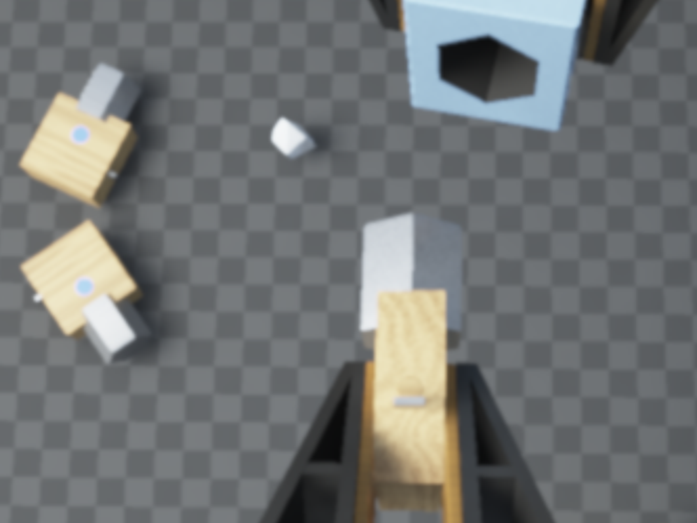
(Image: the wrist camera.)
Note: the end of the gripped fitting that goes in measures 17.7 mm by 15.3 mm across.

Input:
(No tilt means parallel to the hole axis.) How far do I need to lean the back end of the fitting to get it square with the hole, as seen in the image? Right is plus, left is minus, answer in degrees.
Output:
-12.1°

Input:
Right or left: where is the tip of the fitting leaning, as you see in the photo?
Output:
left

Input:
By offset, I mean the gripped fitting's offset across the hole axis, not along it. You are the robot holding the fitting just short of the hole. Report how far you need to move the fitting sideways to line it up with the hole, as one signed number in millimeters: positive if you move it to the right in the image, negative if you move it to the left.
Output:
+5 mm

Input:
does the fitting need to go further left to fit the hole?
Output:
no

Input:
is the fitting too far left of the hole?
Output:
yes

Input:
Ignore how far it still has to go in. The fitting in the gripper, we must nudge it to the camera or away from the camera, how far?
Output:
To the camera, 4 mm.

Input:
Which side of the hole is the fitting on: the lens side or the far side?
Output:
the far side

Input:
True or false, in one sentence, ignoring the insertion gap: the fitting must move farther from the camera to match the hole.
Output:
False, it must not move farther from the camera.
